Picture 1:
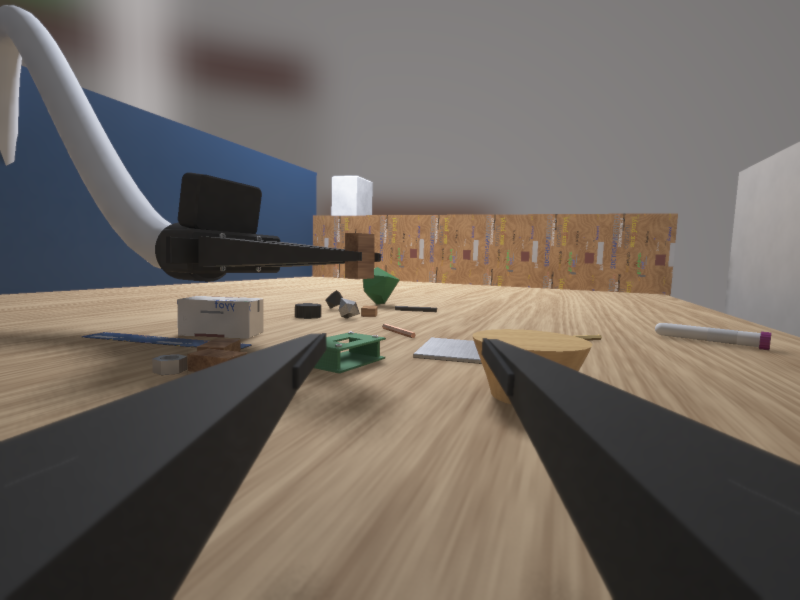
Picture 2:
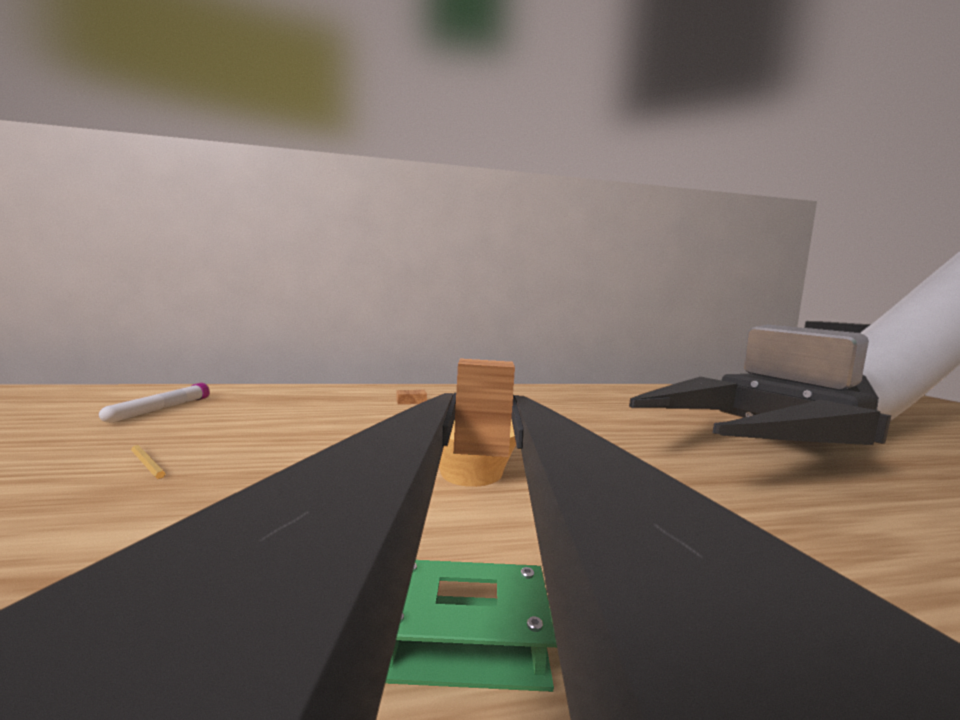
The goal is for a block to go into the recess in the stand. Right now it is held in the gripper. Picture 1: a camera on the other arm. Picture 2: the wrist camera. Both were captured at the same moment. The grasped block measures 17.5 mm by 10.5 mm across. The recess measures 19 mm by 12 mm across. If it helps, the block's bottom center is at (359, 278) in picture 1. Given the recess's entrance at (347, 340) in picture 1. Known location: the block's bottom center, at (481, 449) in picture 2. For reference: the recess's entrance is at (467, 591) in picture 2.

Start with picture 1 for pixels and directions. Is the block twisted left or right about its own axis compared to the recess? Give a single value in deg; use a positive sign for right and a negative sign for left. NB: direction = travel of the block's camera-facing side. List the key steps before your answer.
Across its bottom, its midline runs from (353, 277) to (366, 278)
Matched to the recess, that would run from (353, 277) to (366, 278)
So it's rolled about 0°
Answer: 0
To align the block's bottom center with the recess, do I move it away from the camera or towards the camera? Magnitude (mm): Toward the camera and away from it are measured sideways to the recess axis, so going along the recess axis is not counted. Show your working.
Picture 1: bottom at (359, 278), recess at (347, 340)
Picture 2: bottom at (481, 449), recess at (467, 591)
Let g be the gap along the axis, d the offset away from picture 1's camera, and s the offset to the right in picture 1
s ≈ 7.5 mm
In picture 1 it looks 40.2 mm out along the axis: 0.98 g + 0.19 d = 40.2
In picture 2 it looks 2.7 mm across the axis (right is positive): -0.8 d - 0.6 s = 2.7
Solving: g = 42.8 mm, d = -9.0 mm
Answer: Away, 9.0 mm
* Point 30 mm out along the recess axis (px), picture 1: (348, 296)
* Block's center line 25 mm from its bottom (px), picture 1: (360, 239)
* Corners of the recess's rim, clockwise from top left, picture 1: (331, 341), (349, 337), (362, 339), (345, 343)
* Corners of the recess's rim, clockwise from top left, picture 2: (439, 576), (497, 579), (497, 606), (435, 603)
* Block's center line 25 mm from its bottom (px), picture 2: (485, 374)
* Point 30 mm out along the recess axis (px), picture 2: (470, 502)
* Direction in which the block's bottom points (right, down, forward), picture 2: [-0.06, 0.99, 0.15]
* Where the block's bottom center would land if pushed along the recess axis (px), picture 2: (476, 567)
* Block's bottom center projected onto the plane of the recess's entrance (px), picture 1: (358, 342)
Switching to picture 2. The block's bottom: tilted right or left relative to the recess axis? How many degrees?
Left, 1 degree
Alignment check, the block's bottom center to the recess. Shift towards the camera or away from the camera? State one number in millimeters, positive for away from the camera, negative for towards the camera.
-11.4
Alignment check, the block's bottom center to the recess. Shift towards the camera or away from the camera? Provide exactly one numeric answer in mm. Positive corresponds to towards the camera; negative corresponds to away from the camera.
11.4
